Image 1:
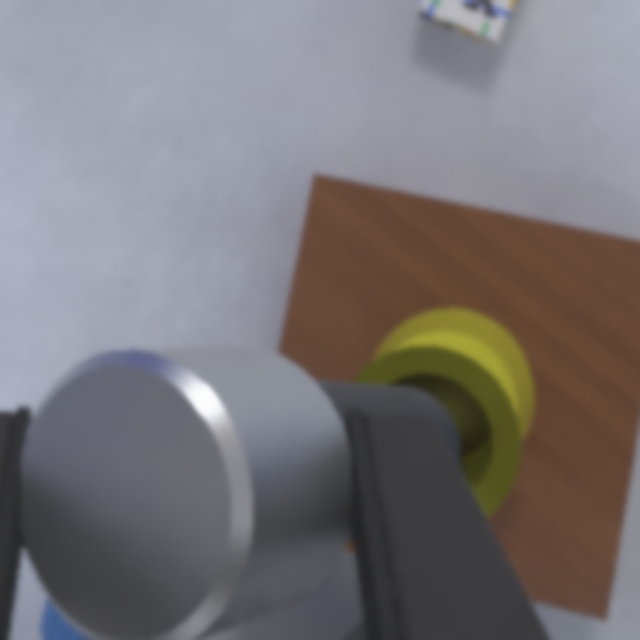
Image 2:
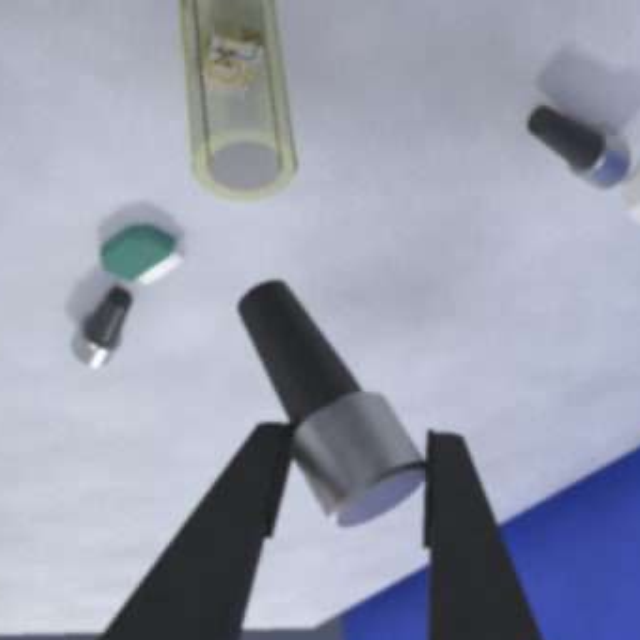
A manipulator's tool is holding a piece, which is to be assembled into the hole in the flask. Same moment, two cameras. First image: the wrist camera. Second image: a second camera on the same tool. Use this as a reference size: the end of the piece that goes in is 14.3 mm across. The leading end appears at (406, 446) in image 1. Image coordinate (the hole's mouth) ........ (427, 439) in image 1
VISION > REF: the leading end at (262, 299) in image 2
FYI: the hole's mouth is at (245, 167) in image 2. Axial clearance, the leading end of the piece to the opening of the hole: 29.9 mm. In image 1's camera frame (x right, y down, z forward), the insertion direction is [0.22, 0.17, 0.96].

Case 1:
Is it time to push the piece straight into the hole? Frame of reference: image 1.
No. Tilt the piece's back end 21° right, pivoting on its leading end. Shift the piece 2.3 mm toward the bottom of the picture. Then push it straight in.
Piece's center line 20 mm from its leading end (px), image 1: (305, 465)
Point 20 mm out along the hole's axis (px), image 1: (417, 459)
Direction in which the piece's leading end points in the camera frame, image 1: [0.55, 0.16, 0.82]
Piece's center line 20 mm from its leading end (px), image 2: (311, 381)
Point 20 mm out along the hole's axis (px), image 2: (254, 249)
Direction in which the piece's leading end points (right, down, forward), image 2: [-0.49, -0.81, 0.31]
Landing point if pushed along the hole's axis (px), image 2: (248, 174)
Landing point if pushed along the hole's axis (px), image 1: (423, 418)
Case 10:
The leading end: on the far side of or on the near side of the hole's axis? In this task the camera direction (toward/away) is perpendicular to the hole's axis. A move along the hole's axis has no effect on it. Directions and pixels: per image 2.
Far side
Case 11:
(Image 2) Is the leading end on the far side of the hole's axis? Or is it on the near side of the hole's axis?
Far side
